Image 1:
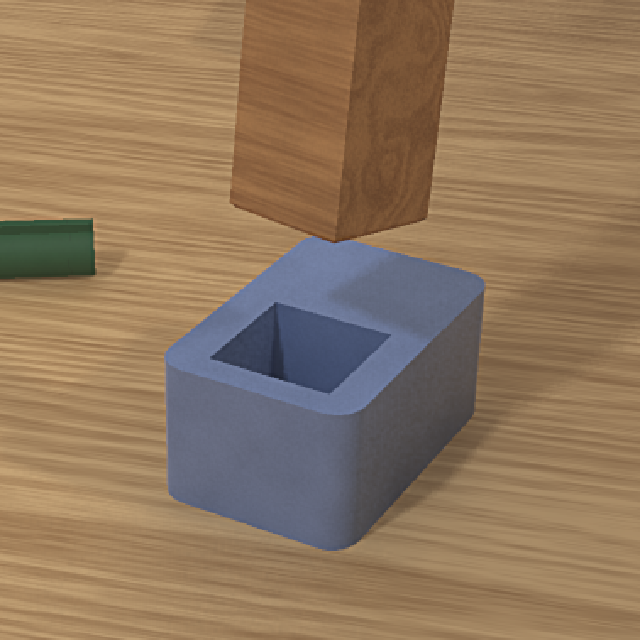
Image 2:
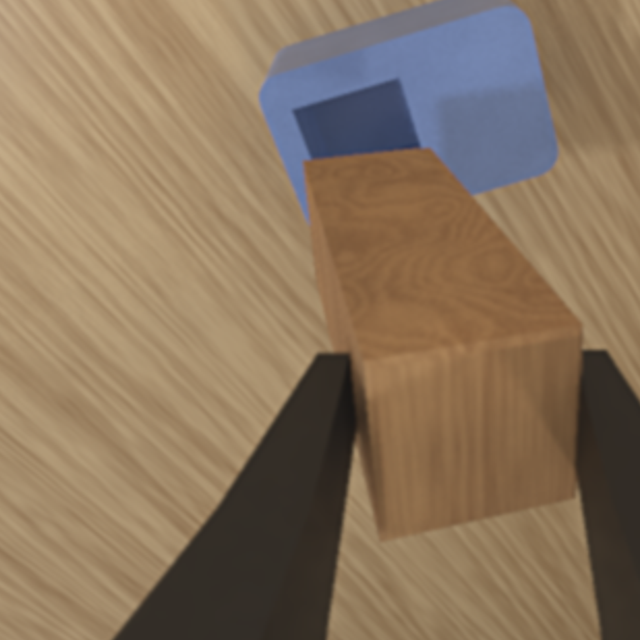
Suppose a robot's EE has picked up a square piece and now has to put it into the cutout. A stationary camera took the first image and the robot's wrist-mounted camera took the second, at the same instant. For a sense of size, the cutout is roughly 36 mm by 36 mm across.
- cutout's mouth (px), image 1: [301, 346]
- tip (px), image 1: [328, 214]
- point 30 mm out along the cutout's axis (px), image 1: [304, 245]
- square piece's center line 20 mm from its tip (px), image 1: [336, 137]
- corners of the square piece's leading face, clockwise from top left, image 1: [235, 207], [323, 187], [420, 221], [334, 243]
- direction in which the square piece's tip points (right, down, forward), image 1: [-0.09, 0.90, 0.42]
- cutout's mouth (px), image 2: [363, 145]
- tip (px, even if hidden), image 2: [371, 212]
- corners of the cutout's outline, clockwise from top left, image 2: [291, 109], [399, 77], [430, 178], [329, 208]
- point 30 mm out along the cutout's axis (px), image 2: [363, 178]
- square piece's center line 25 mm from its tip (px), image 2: [387, 246]
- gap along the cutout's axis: 40.6 mm
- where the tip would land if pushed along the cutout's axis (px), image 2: [370, 163]
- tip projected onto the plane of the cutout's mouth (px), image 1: [323, 352]
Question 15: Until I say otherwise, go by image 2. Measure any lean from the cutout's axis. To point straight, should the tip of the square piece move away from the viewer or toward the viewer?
toward
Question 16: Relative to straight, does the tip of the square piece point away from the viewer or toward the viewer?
away
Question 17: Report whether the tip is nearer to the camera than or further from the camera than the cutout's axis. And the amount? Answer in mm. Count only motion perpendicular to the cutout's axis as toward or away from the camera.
6.3 mm further
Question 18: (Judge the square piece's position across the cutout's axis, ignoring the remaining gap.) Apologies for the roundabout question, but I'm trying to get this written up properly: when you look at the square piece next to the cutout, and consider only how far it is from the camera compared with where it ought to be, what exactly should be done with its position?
Move it closer to the camera
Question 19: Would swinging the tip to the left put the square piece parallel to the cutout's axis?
no
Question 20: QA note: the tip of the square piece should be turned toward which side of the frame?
Right
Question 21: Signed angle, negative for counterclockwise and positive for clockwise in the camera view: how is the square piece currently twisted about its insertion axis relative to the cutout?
14°
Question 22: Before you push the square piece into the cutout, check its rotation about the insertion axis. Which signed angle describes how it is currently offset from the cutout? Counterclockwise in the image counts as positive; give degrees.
-14°
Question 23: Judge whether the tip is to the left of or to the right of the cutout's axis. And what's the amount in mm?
2.1 mm right
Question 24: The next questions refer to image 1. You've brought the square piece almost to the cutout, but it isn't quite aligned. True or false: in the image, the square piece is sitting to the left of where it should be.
False
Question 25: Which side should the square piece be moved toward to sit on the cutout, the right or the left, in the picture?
left
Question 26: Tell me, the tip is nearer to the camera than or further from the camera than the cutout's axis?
nearer
